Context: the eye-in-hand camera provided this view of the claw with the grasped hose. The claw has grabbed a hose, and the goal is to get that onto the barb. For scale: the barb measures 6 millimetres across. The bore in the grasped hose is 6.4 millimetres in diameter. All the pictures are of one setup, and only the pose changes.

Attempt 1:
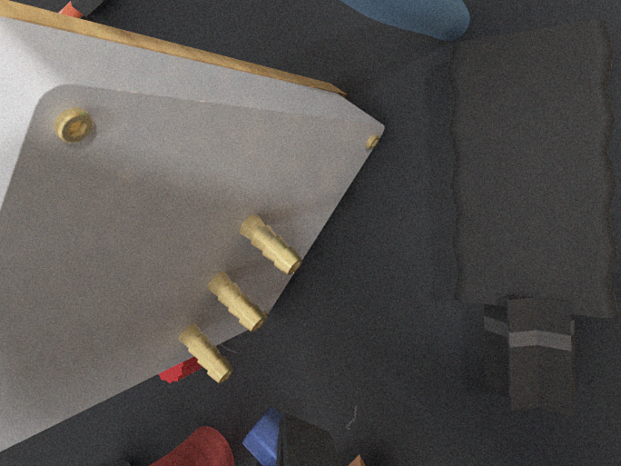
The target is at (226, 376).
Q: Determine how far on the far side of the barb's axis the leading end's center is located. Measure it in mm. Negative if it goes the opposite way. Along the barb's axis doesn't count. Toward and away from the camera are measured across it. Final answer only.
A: 8.8
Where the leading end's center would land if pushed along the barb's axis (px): (226, 387)
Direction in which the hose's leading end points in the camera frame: [-0.74, -0.59, 0.33]

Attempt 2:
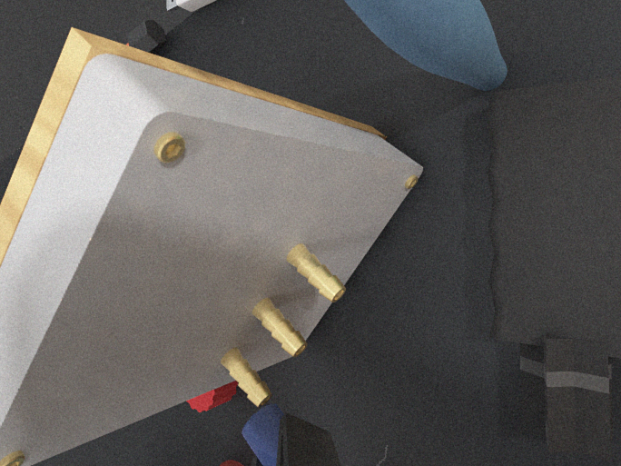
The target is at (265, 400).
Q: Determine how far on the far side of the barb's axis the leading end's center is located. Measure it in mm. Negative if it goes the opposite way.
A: 3.4
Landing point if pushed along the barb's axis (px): (255, 414)
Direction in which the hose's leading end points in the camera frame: [-0.61, -0.52, 0.60]

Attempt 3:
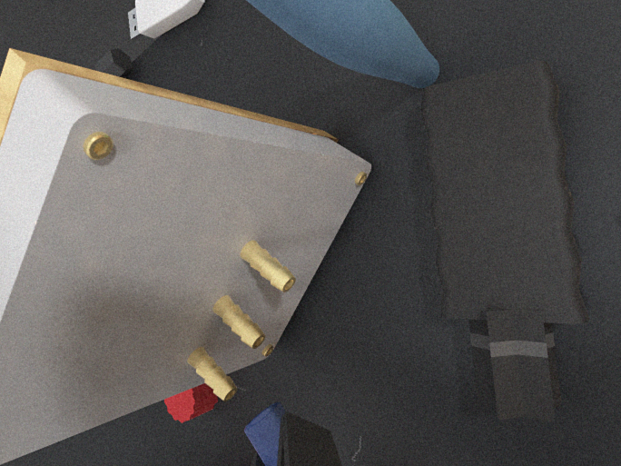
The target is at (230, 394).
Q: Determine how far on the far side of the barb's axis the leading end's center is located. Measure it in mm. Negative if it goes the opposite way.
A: -2.0
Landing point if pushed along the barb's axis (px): (235, 386)
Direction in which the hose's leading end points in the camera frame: [-0.59, -0.65, 0.47]

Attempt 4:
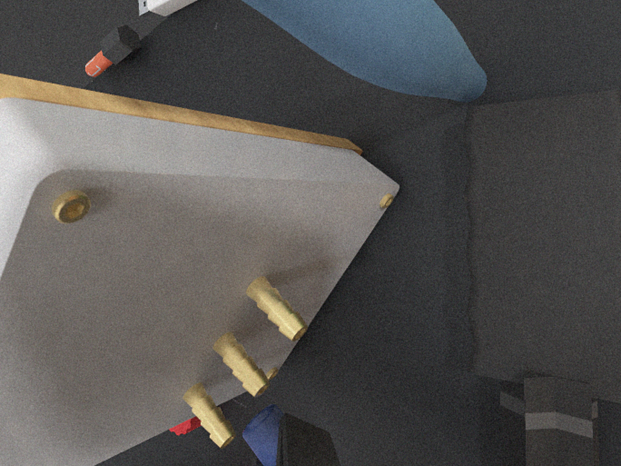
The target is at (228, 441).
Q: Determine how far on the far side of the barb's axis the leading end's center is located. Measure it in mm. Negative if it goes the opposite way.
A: 4.7
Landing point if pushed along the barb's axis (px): (258, 419)
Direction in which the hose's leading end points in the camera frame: [-0.65, -0.57, 0.51]

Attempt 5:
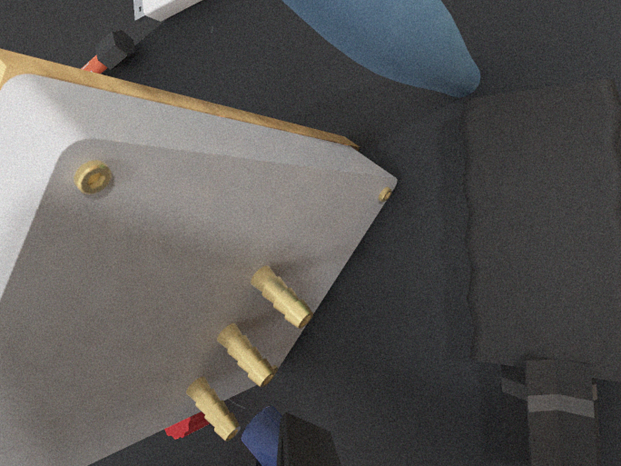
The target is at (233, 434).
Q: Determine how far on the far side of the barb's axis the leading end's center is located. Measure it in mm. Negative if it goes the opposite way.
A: 7.1
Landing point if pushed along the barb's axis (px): (256, 421)
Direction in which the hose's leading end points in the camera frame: [-0.69, -0.51, 0.52]

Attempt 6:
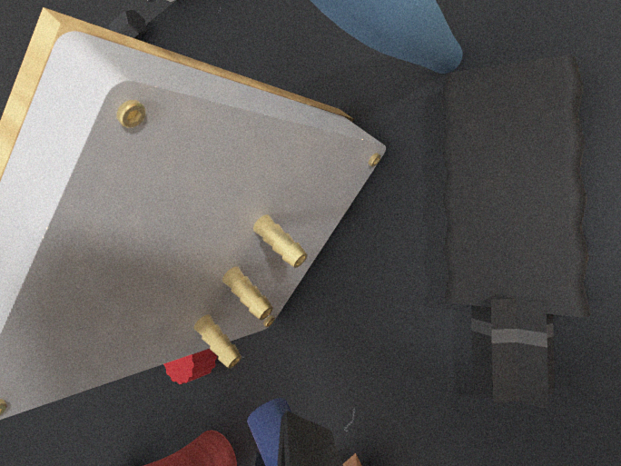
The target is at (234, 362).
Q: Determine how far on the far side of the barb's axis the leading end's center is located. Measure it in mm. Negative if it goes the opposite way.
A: -0.3
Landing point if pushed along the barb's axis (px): (230, 365)
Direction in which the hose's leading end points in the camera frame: [-0.44, -0.64, 0.63]

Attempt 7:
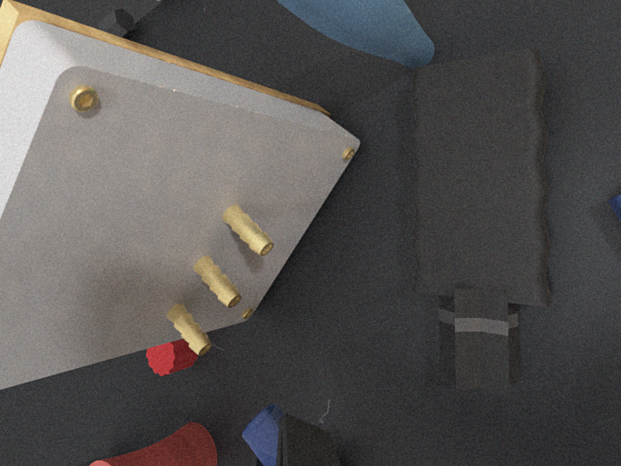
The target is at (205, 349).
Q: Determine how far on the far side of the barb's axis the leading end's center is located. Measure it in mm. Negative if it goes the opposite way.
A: 0.0
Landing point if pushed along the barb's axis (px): (205, 349)
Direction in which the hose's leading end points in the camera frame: [-0.65, -0.57, 0.51]
